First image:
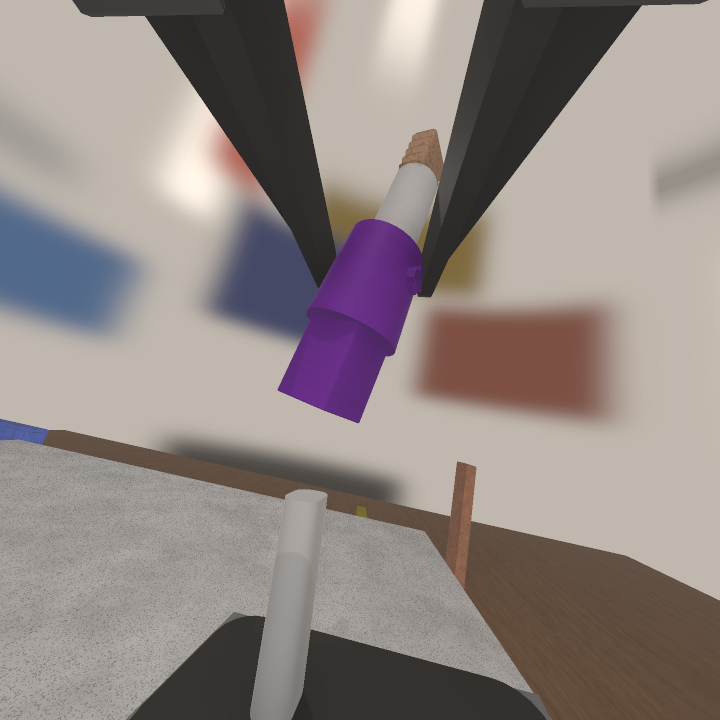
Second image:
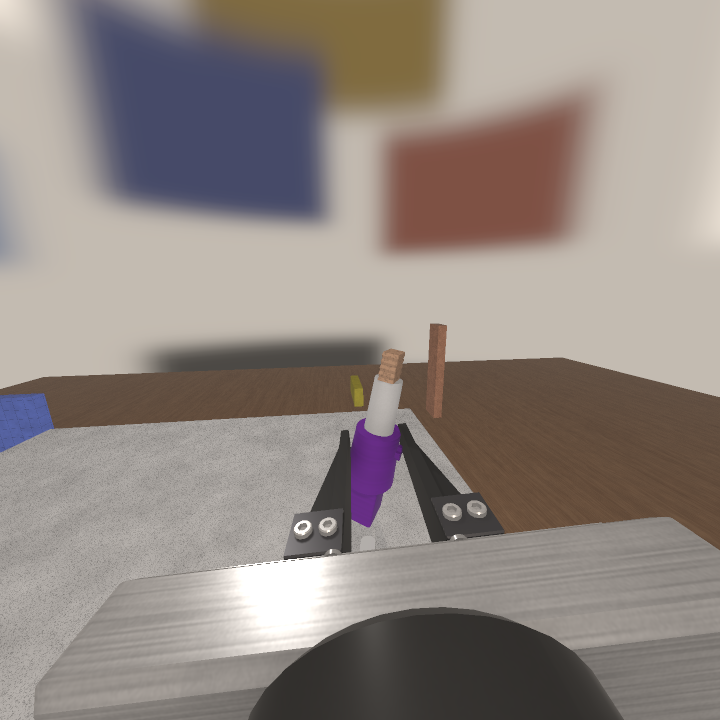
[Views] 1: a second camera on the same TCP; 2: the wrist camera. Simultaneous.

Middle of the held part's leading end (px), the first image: (319, 407)
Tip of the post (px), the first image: (307, 495)
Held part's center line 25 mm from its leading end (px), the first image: (351, 334)
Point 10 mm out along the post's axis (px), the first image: (312, 456)
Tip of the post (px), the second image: (367, 544)
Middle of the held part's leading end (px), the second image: (362, 509)
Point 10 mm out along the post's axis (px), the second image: (365, 531)
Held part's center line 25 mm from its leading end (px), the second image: (369, 475)
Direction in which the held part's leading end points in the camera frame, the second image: [-0.17, 0.96, 0.23]
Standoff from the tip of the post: 23.7 mm
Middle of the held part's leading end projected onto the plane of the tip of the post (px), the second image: (366, 540)
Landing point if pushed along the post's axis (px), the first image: (307, 492)
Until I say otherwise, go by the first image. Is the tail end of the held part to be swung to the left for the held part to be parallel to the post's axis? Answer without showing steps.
Yes
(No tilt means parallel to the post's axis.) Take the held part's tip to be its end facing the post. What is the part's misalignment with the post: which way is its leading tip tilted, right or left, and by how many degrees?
Left, 15.3 degrees
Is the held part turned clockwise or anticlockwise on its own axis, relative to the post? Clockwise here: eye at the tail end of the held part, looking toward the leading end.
Clockwise
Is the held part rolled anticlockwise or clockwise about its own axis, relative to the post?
Clockwise
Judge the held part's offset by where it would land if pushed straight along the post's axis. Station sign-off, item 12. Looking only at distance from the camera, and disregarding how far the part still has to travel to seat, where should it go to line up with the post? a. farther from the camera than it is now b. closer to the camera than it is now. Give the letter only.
b
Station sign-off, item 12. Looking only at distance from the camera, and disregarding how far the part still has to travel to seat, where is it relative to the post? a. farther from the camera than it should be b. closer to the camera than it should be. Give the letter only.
a
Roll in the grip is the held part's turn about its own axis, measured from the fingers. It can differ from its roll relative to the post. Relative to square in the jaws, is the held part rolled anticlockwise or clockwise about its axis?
Clockwise
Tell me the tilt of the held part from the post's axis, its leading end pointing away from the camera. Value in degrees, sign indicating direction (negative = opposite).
5.0
